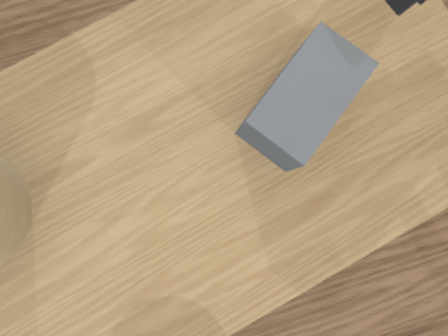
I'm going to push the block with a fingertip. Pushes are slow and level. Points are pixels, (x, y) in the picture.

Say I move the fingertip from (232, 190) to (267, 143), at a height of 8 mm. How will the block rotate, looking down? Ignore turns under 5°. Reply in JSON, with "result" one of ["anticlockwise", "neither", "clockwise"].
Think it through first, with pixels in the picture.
In the picture, it goes mostly up.
The center of mass is at (302, 100). Projected to the push's height, it's at (295, 106).
The push's line passes through the center of mass.
Pushing up, through the center of mass, slides it with almost no turn.
Answer: {"result": "neither"}
